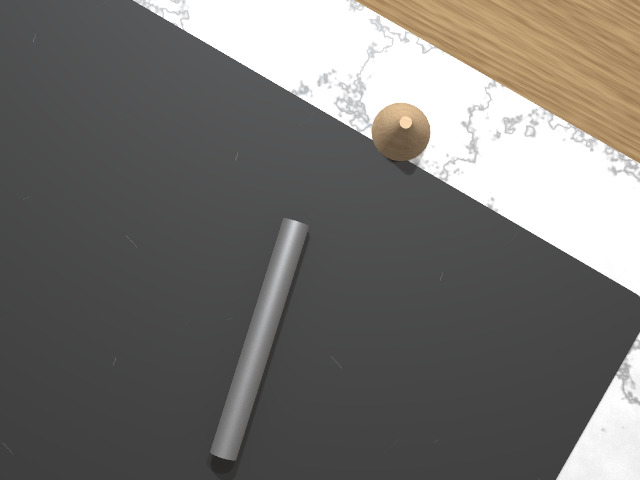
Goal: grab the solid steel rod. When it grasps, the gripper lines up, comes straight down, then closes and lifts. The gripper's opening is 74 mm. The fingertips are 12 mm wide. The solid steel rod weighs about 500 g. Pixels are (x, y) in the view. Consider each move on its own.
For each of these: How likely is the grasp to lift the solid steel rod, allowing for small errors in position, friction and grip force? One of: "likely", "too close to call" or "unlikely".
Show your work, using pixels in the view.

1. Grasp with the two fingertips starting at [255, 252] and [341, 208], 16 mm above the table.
Way in: clear.
The fingers overlap it by 4 mm from their tips.
They meet a corner or a slope.
That's too steep for friction to hold.
Answer: unlikely

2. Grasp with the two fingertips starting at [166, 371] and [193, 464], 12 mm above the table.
Way in: clear.
Between the pads: nothing. They close 9 mm to the side of it.
Answer: unlikely

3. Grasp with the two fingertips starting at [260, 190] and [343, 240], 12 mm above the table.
Way in: clear.
The fingers overlap it by 8 mm from their tips.
They only catch its edge, so the first finger pushes it aside.
Answer: unlikely

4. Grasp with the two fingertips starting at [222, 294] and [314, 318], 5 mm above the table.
Way in: clear.
The fingers overlap it by 16 mm from their tips.
Width at the pads: 20 mm
Once gripped, the pads press on it head-on.
Weight: about 500 g
Center of mass: [259, 338], 25 mm horizontally from the middle of where it's gripped
The pads can hold that.
Answer: likely
